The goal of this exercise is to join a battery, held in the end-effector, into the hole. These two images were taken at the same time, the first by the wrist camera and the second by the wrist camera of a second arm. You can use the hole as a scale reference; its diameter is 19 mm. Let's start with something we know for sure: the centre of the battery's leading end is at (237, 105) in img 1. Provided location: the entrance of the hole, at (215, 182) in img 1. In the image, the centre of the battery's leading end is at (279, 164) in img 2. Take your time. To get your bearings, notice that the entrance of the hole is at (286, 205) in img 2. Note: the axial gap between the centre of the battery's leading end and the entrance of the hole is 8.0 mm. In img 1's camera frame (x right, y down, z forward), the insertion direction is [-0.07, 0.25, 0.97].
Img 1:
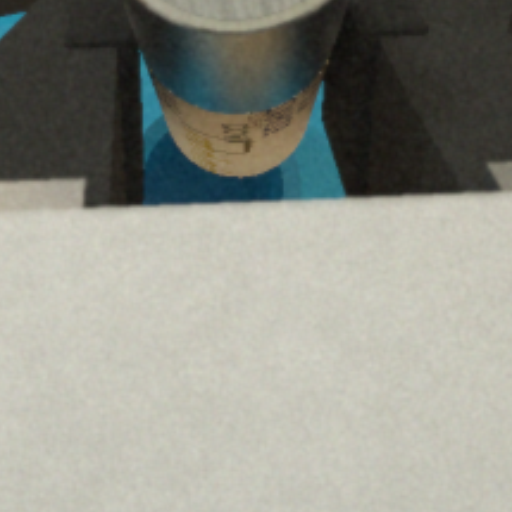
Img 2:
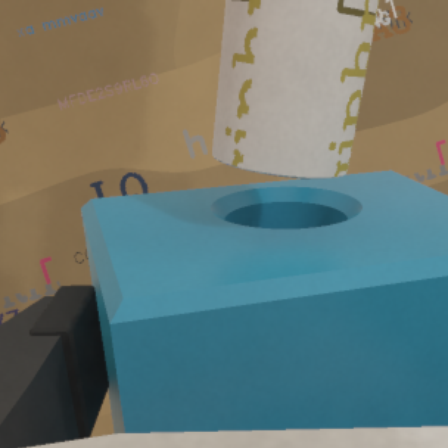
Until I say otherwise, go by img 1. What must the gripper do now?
Swing the battery's back end 8 degrees right, pivoting on its leading end. Move the battery 2.0 mm left and 8.5 mm down in the image. Then push it straight in.
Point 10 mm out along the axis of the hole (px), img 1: (224, 169)
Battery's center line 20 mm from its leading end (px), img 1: (236, 67)
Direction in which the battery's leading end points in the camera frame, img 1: [0.07, 0.22, 0.97]
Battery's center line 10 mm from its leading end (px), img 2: (290, 84)
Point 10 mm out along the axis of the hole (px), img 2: (286, 137)
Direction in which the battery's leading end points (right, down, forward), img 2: [-0.12, 0.89, 0.45]
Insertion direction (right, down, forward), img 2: [0.02, 0.88, 0.48]
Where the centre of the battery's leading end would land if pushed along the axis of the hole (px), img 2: (279, 223)
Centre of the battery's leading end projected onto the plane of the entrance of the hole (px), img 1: (228, 119)
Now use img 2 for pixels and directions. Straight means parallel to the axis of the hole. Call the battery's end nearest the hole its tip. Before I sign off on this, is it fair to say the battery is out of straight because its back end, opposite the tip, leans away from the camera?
Yes
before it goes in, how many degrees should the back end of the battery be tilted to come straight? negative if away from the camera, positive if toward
+3°
